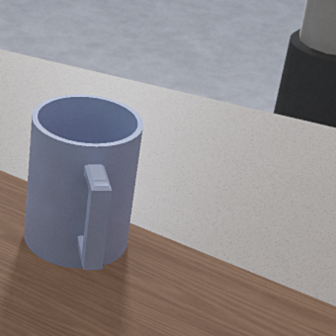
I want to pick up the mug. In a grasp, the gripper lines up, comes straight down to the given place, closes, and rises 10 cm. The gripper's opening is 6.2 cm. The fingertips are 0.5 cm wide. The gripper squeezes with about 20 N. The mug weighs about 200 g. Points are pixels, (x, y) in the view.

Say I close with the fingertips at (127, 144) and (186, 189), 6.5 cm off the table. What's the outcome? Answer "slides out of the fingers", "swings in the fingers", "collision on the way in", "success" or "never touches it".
collision on the way in
